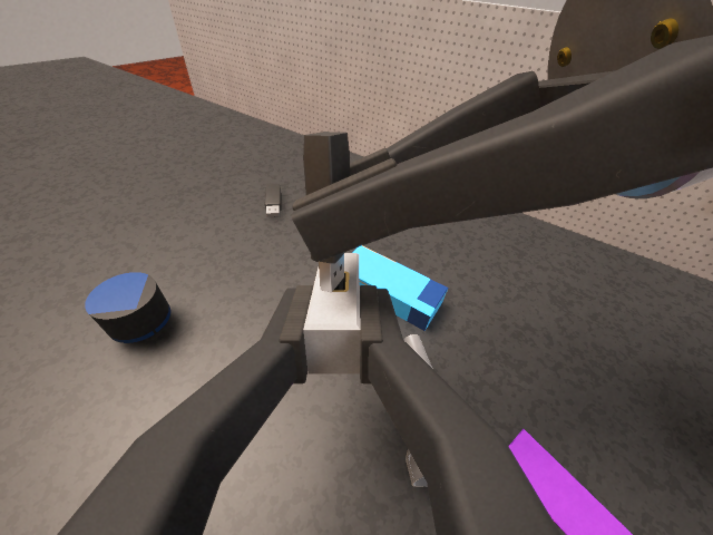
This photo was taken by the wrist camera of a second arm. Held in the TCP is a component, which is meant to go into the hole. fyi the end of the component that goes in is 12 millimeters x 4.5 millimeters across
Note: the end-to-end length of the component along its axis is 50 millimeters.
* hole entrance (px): (338, 281)
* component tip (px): (332, 283)
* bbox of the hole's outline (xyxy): [330, 273, 346, 290]
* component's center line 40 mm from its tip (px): (328, 169)
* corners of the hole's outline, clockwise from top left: (333, 273), (346, 273), (345, 290), (330, 290)
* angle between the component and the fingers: 67°
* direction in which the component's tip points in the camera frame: [0.00, 0.88, 0.47]
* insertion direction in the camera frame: [0.00, 0.88, 0.47]
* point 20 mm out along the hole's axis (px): (337, 230)

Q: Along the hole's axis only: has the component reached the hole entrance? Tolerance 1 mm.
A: yes
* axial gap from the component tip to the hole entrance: 0.2 mm
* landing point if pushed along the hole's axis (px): (332, 283)
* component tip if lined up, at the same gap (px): (338, 280)

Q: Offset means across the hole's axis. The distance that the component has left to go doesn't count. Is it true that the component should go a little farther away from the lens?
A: Yes

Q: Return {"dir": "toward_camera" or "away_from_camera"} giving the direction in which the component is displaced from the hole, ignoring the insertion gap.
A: {"dir": "toward_camera"}

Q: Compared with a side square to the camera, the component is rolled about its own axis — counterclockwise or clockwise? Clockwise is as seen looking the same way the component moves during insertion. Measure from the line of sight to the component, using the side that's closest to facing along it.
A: clockwise

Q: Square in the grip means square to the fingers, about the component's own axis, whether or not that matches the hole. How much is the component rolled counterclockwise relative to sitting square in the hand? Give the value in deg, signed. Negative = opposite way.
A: -20

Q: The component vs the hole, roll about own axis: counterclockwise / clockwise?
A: clockwise

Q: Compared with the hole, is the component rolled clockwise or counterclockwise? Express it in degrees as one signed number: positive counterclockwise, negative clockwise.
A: -20
